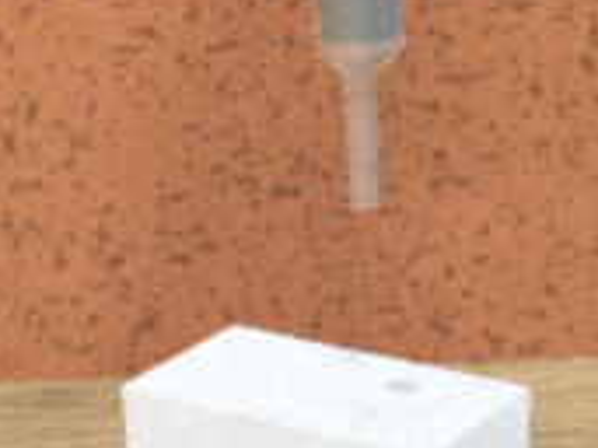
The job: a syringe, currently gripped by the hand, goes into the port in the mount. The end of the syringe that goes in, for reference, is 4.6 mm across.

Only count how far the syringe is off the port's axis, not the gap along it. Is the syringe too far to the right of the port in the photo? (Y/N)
N
